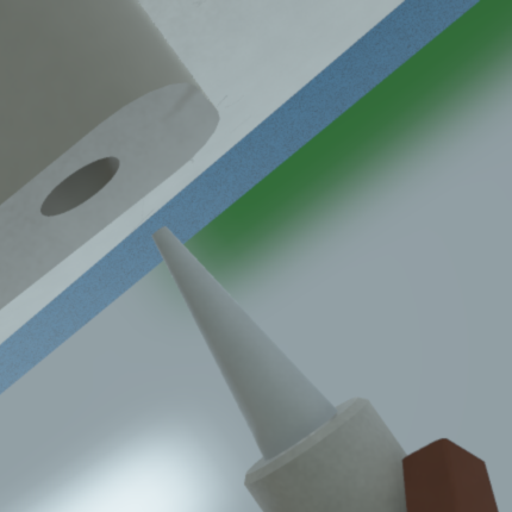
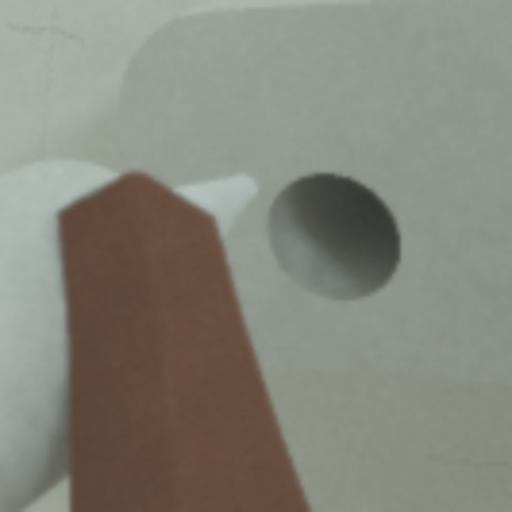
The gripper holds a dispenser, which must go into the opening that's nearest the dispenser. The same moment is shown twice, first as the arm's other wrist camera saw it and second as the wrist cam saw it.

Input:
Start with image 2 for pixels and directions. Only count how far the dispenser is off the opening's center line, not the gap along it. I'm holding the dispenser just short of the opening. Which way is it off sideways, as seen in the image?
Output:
Left.
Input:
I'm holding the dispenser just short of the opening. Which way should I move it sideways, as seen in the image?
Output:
Right.
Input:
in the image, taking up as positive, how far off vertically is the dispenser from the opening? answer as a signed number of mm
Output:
+6.0 mm
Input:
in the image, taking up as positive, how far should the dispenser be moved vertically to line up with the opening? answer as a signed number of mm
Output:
-6.0 mm
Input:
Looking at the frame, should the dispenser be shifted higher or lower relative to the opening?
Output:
Lower
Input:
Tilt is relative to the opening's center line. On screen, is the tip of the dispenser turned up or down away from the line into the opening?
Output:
down
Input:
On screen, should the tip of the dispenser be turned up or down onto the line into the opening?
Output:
up
